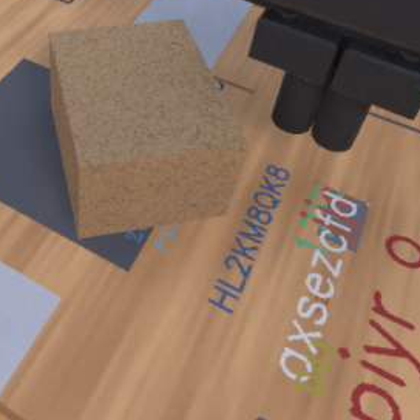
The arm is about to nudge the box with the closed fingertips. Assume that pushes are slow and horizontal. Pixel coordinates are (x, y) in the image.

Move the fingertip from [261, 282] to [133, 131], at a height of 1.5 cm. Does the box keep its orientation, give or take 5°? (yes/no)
yes
